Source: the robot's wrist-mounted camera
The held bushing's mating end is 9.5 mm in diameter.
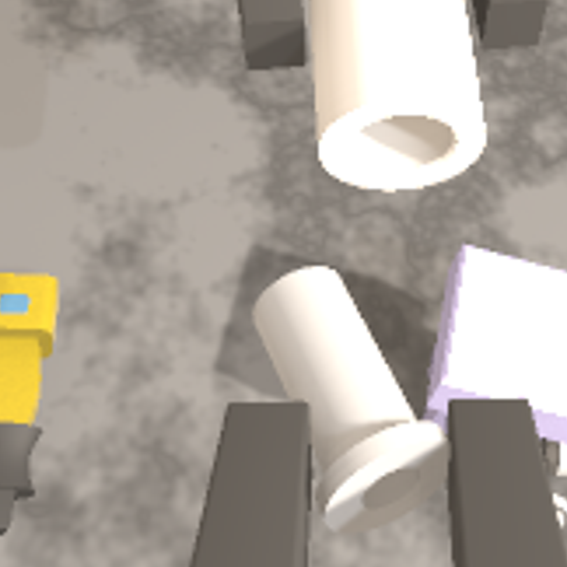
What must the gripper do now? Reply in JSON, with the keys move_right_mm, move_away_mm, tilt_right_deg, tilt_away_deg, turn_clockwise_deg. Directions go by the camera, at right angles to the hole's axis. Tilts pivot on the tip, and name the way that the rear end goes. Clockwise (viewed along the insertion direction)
{"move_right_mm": 12.6, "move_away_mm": 7.7, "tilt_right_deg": -21, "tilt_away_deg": 9, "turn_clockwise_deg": 0}

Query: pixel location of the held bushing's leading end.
(297, 299)

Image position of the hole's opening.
(402, 146)

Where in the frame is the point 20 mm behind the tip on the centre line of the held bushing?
(382, 469)

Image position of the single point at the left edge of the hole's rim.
(350, 150)

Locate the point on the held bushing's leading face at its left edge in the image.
(253, 318)

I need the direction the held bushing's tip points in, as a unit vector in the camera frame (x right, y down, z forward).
[-0.44, -0.60, 0.67]

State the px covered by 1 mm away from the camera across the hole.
4.6

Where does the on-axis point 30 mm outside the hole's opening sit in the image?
(430, 395)

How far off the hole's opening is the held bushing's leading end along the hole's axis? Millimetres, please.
21.9 mm

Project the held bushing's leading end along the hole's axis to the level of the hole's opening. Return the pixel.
(289, 118)
